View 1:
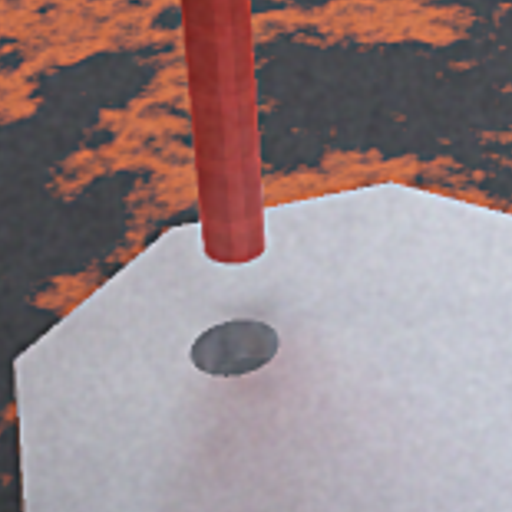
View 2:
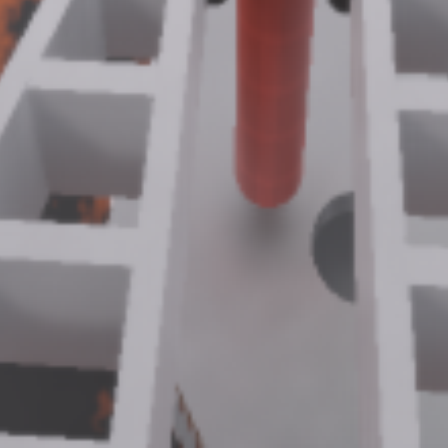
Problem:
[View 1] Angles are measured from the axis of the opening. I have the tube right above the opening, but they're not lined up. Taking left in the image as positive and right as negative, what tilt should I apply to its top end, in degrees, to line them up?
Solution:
7°
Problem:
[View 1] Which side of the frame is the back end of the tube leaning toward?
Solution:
Right
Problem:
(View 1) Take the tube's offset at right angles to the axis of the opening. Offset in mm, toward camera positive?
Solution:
-14 mm
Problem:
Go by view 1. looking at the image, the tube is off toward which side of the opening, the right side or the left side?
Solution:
the right side
